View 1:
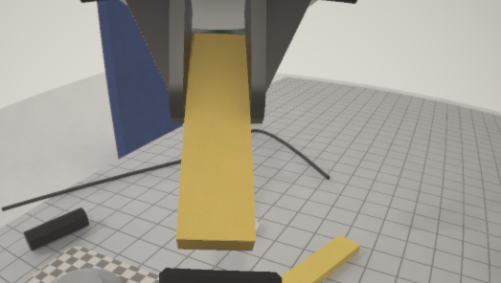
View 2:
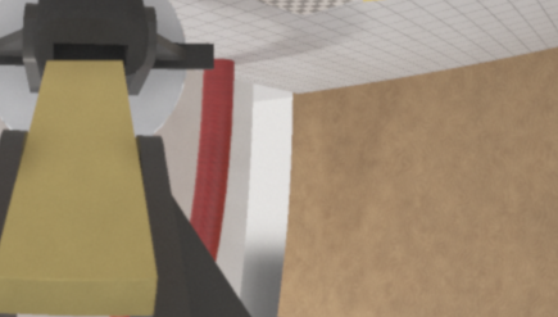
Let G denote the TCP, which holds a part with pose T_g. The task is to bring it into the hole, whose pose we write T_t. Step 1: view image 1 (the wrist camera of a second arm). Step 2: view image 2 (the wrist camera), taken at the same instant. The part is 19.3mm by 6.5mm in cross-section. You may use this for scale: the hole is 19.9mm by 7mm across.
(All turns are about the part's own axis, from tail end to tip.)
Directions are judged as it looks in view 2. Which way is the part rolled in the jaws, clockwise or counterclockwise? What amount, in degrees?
Counterclockwise, 2.4 deg
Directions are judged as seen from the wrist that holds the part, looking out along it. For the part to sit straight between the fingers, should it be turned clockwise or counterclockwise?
Clockwise
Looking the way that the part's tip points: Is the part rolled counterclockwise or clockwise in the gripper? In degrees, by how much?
Counterclockwise, 2.4 deg
